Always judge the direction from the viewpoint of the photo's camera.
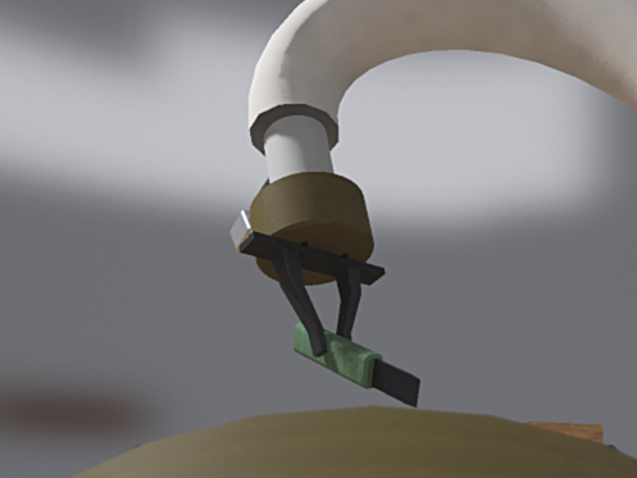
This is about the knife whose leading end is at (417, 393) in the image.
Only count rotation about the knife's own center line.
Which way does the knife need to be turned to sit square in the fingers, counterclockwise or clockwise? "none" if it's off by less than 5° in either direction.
Clockwise
